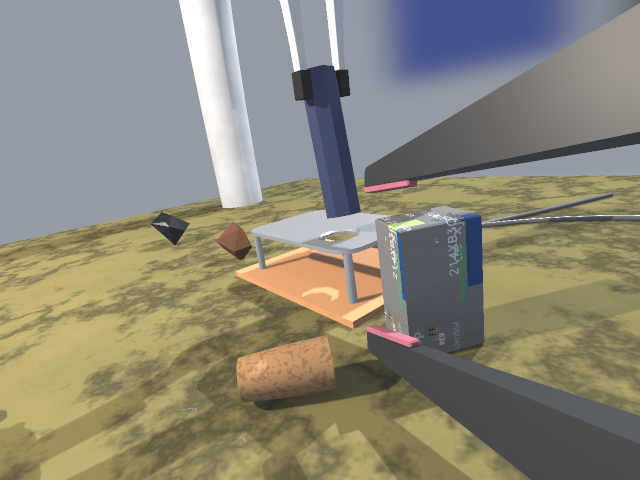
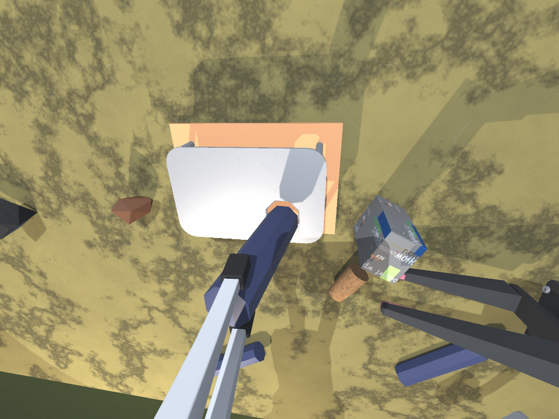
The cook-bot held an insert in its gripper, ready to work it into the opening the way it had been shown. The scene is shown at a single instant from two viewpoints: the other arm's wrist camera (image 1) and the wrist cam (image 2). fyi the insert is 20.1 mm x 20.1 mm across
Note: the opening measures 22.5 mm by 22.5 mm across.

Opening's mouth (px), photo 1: (339, 234)

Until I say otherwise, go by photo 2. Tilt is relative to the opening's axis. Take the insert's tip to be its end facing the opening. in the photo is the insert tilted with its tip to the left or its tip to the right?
right
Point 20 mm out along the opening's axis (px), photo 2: (278, 230)
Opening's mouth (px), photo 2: (282, 216)
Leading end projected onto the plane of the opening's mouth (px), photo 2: (285, 211)
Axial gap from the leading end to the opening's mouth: 11.8 mm
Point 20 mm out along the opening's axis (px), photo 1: (335, 202)
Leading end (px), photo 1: (344, 214)

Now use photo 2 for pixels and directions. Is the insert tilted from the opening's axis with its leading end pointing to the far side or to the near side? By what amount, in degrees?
0°
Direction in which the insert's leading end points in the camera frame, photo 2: [0.29, -0.40, 0.87]
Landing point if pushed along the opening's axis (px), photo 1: (346, 233)
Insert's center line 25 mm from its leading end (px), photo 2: (271, 238)
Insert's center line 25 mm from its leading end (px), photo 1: (336, 173)
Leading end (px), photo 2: (283, 219)

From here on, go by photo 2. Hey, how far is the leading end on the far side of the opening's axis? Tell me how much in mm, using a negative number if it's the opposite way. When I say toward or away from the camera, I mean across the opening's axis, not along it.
-4.2

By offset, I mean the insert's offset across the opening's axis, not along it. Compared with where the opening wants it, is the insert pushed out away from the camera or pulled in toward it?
Pulled in

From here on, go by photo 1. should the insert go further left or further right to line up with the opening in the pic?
further left

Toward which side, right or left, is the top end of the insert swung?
left

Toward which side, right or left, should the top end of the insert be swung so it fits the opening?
right

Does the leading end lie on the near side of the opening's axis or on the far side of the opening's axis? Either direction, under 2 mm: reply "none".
none
